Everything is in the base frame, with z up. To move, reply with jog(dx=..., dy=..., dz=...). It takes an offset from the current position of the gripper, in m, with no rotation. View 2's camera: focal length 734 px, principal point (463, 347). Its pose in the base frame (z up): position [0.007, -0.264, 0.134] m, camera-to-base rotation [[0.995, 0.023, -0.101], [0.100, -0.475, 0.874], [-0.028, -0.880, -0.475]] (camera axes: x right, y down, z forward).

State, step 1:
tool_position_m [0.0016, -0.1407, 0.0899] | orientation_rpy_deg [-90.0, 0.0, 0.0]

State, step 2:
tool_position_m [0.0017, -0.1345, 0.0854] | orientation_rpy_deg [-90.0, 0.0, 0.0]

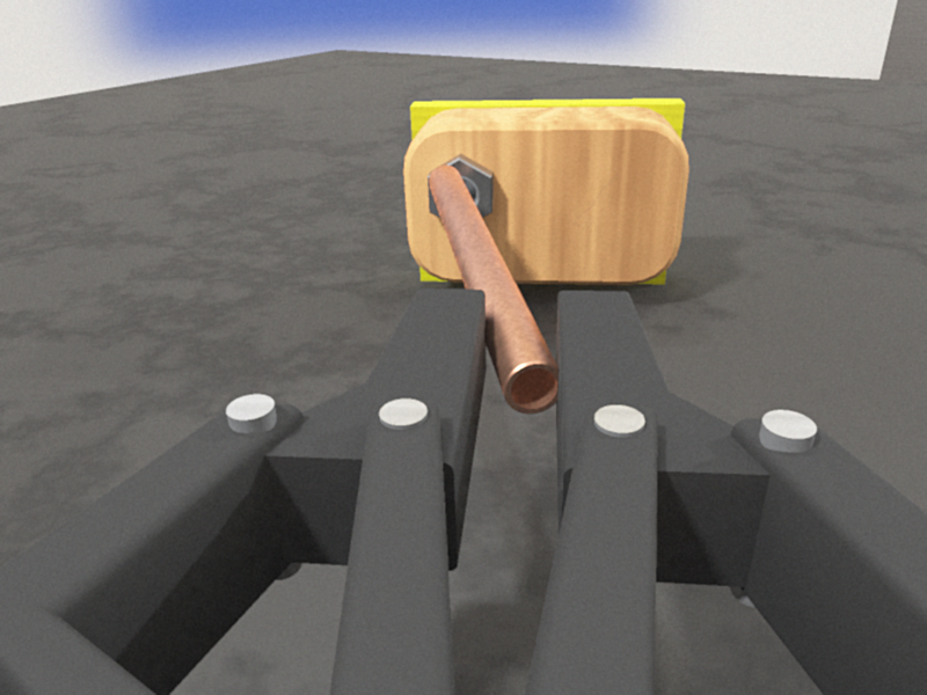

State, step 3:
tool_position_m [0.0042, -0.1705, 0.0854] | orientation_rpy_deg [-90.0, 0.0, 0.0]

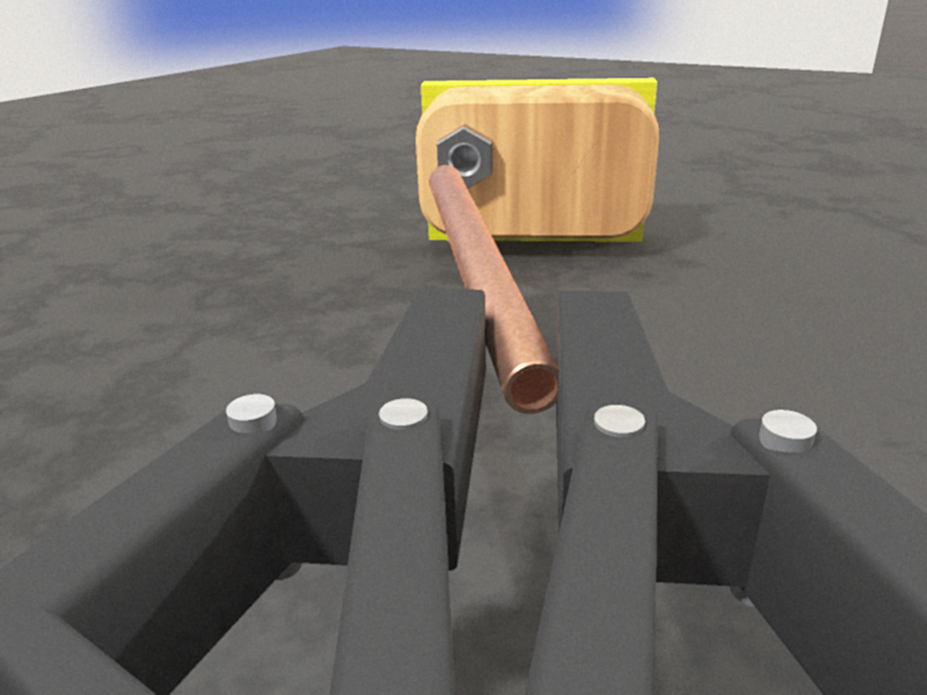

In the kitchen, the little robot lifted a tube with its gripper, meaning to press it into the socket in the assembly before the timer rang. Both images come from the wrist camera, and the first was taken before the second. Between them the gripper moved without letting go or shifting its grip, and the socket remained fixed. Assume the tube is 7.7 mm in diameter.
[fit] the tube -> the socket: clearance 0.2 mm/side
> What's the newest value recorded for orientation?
[-90.0, 0.0, 0.0]

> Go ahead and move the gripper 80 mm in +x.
jog(dx=0.0800, dy=0.0000, dz=0.0000)

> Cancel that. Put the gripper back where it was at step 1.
jog(dx=-0.0026, dy=0.0298, dz=0.0045)
